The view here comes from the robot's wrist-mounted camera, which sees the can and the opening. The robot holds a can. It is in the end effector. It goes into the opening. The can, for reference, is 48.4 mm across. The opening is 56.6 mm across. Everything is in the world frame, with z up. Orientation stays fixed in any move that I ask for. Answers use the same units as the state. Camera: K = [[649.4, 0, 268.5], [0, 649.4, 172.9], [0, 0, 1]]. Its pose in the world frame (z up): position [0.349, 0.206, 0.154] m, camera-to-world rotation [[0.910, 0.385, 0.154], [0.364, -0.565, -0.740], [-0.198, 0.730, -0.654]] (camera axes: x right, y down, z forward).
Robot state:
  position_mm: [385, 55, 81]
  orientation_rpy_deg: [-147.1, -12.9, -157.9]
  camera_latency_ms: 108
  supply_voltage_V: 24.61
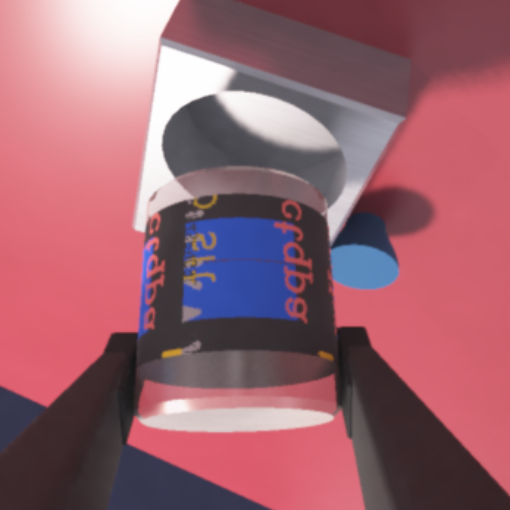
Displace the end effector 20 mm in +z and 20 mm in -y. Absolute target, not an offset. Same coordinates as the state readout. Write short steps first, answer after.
Now at [385, 55, 81]
Move by [0, -20, 20]
x: 385 + 0 = 385
y: 55 - 20 = 35
z: 81 + 20 = 101
So: [385, 35, 101]
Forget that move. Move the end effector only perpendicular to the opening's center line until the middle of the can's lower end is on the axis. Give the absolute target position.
[387, 50, 81]
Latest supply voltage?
24.61 V
